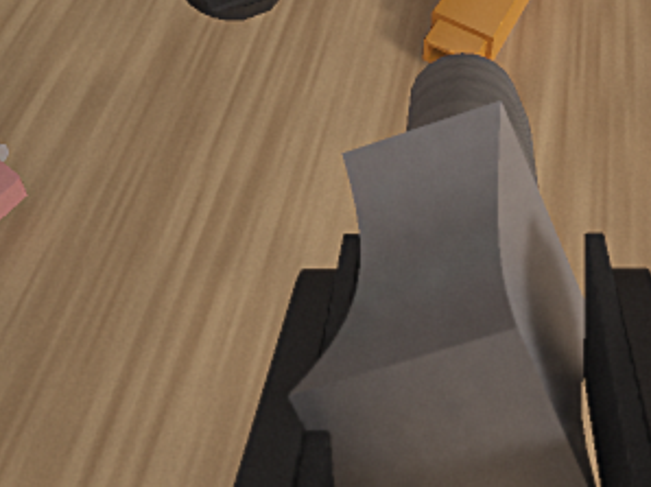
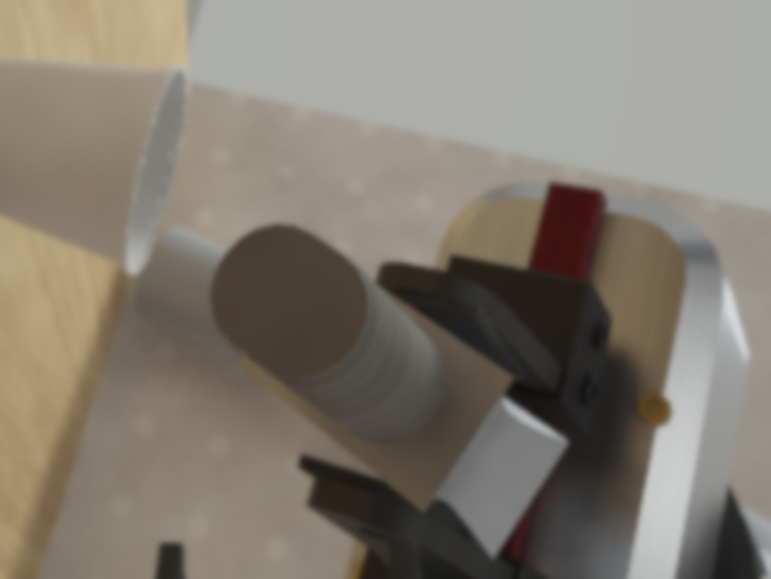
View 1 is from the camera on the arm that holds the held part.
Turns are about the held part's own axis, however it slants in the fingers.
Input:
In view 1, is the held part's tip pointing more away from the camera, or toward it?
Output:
Away
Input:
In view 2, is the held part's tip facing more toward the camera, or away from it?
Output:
Toward
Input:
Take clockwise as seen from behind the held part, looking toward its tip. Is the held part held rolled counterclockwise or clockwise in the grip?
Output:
Counterclockwise
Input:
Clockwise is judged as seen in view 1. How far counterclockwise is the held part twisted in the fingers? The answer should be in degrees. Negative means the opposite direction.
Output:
+20
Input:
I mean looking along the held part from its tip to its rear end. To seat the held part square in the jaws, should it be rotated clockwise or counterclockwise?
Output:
Counterclockwise
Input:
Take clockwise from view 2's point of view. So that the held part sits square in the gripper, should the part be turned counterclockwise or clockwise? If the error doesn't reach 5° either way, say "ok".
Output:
Counterclockwise
